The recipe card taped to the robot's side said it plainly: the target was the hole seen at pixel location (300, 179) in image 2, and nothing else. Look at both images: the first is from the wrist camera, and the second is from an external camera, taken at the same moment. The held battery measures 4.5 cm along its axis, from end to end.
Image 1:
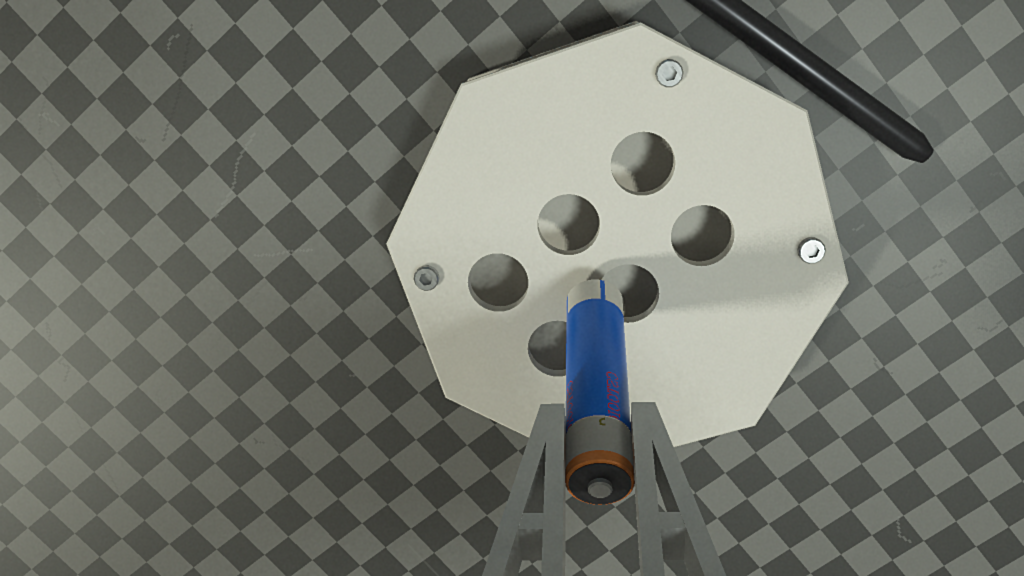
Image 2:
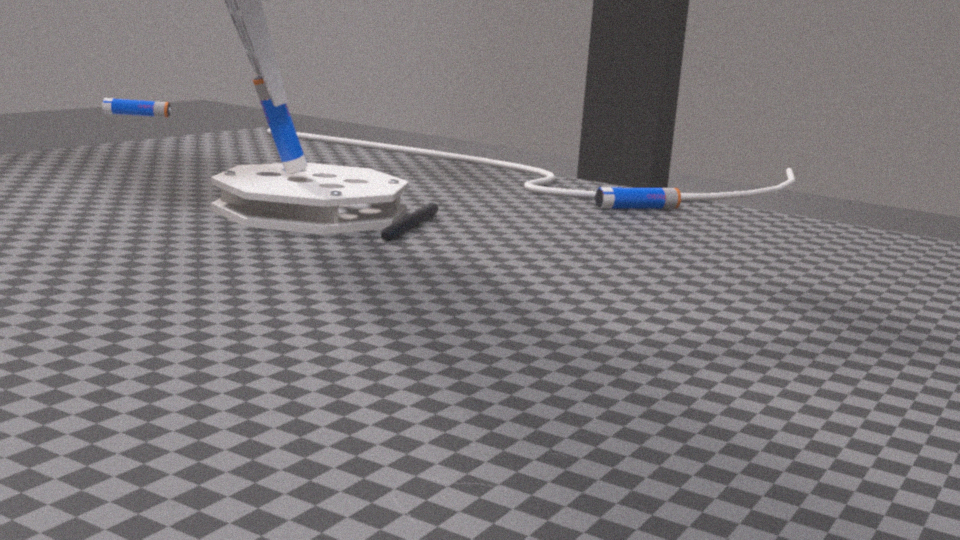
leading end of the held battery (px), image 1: (594, 300)
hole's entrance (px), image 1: (628, 293)
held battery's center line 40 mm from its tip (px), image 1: (599, 464)
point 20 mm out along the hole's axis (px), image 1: (634, 329)
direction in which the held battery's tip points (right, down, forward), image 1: [0.05, -0.62, 0.78]
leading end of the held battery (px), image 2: (297, 169)
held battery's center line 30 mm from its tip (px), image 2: (274, 106)
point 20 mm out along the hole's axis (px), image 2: (301, 135)
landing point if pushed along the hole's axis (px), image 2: (296, 177)
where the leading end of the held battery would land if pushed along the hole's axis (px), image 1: (594, 294)
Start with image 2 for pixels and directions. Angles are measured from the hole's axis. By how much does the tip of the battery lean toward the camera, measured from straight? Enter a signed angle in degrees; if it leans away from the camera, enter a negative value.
-4°
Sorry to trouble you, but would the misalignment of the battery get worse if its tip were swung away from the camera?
Yes
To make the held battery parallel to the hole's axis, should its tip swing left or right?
left
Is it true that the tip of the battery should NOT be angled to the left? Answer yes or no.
no
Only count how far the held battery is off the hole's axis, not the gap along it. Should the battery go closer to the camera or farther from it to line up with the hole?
Closer
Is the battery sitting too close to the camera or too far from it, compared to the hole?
Too far
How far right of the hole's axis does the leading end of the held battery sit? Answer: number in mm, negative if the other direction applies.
-1.4
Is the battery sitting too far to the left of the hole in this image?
Yes
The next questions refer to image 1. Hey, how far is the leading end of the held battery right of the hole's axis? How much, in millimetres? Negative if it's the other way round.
-6.5
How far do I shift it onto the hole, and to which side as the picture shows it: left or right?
6.5 mm to the right
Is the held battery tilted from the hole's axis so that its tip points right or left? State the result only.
right
